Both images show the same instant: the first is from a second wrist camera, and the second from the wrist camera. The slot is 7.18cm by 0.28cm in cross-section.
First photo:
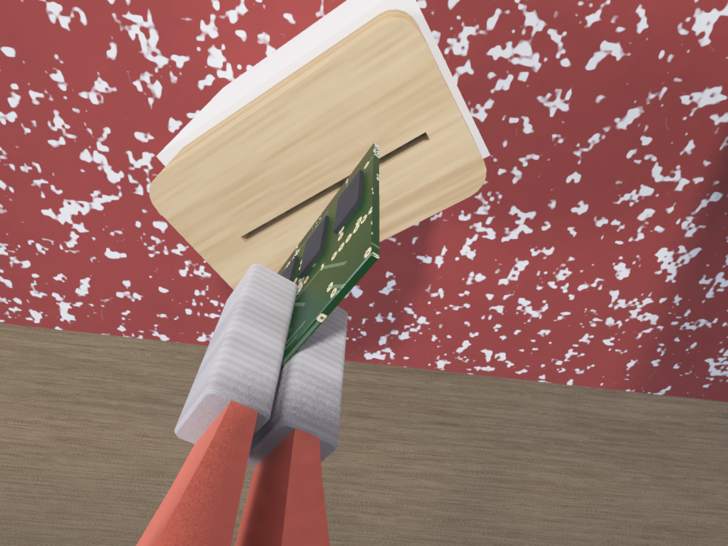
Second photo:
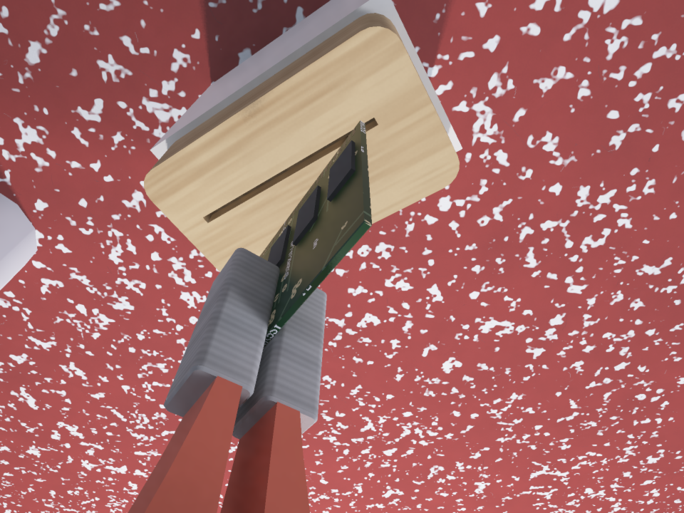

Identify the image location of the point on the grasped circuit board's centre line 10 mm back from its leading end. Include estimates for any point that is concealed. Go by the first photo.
(294, 268)

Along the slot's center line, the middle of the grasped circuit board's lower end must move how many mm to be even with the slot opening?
32.3 mm

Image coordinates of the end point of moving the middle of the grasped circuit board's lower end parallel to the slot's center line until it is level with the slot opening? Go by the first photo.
(312, 193)

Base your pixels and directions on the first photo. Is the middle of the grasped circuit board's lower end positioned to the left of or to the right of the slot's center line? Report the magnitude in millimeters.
4.8 mm left

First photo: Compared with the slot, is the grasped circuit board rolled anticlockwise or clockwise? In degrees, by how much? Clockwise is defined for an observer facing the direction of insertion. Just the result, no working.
23° anticlockwise

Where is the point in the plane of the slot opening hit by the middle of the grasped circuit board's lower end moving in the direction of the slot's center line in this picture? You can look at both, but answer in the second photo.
(299, 172)

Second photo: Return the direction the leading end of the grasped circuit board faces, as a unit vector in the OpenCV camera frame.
[0.02, -0.59, 0.81]

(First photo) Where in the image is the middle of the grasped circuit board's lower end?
(299, 247)

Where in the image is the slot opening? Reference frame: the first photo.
(328, 191)

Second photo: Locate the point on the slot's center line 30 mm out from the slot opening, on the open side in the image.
(271, 219)

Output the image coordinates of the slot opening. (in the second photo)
(284, 174)

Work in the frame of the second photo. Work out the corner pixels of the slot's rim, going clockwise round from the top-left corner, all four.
(203, 217), (373, 117), (377, 125), (208, 222)

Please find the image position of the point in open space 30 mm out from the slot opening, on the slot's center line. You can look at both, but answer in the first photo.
(319, 240)

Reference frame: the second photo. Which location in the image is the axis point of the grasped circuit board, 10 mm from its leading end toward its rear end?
(283, 241)

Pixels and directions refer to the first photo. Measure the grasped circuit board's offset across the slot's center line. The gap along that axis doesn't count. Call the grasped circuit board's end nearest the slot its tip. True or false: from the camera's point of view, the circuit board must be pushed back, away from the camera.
False

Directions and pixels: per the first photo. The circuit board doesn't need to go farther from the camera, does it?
No, it doesn't.

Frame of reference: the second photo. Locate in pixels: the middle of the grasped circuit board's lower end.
(288, 221)
